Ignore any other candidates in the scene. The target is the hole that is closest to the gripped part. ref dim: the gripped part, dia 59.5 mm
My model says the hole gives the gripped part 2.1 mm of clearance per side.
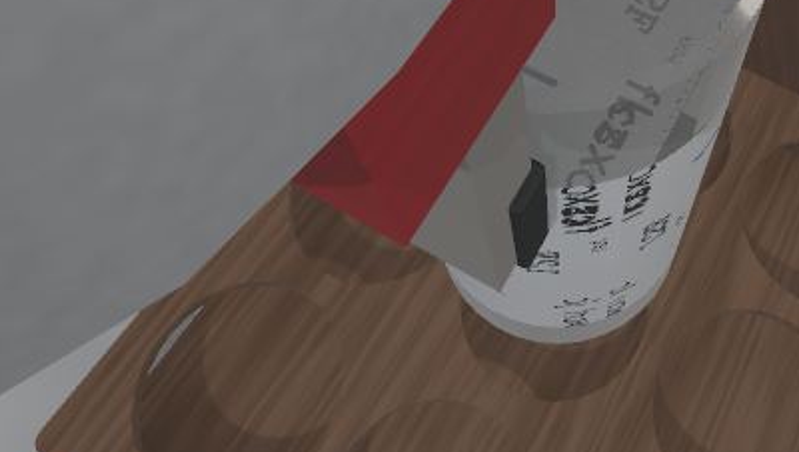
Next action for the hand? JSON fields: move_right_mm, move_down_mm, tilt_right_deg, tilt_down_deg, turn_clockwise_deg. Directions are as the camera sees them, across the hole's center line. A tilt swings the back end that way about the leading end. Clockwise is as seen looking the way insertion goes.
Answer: {"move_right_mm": 0.0, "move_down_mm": -0.7, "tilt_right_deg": 2, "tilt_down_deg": 1, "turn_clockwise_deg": 0}
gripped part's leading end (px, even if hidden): [559, 219]
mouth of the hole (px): [554, 296]
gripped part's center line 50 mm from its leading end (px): [556, 132]
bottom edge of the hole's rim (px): [553, 401]
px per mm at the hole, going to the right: 3.0
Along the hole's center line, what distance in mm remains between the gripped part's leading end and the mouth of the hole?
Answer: Unclear when looking along the axis: roughly 73 to 102 mm. A look from the side would help.
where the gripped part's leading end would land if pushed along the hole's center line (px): [554, 298]
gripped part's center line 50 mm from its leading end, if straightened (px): [563, 136]
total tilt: 1.9°
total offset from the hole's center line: 1 mm
